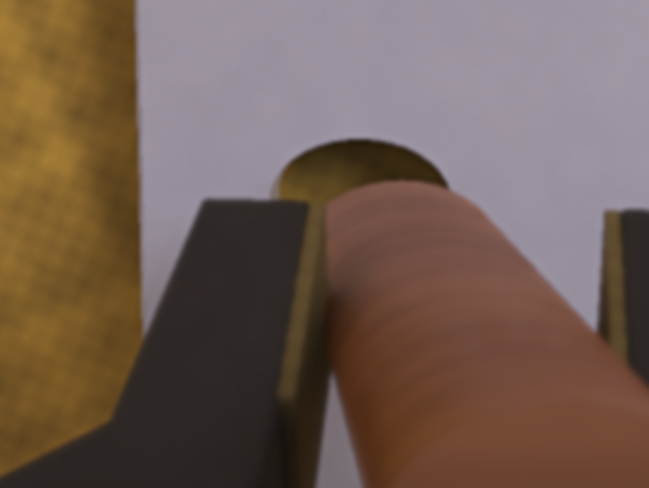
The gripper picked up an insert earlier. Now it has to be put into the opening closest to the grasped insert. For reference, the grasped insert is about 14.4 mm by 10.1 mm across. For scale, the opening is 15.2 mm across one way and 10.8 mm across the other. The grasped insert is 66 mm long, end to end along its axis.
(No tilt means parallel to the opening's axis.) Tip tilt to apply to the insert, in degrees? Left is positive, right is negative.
-9°
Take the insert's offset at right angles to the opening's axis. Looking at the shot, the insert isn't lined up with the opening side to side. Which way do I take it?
Left
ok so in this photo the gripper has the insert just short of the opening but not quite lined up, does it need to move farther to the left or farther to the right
farther to the left
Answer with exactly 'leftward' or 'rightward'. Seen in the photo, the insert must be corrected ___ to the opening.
leftward
